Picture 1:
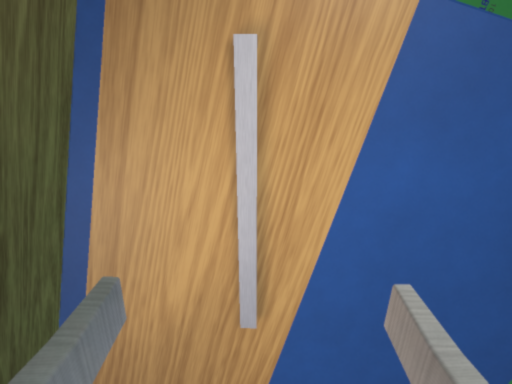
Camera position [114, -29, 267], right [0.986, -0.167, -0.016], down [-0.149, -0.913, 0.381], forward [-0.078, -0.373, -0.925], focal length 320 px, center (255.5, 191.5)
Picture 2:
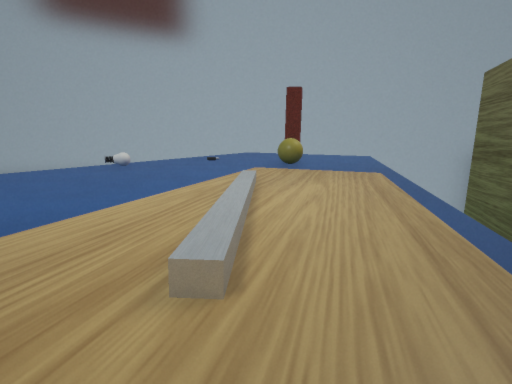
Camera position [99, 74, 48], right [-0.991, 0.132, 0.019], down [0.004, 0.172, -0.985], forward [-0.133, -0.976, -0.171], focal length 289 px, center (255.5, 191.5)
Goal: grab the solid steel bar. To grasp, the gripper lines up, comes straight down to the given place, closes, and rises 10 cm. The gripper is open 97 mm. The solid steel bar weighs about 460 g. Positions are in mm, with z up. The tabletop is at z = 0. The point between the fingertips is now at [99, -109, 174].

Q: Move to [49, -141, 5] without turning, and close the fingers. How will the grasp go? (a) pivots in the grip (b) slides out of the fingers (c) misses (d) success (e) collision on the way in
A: d

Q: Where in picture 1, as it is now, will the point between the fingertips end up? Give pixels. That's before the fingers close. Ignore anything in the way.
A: [210, 206]

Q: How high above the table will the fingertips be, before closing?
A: 5 mm
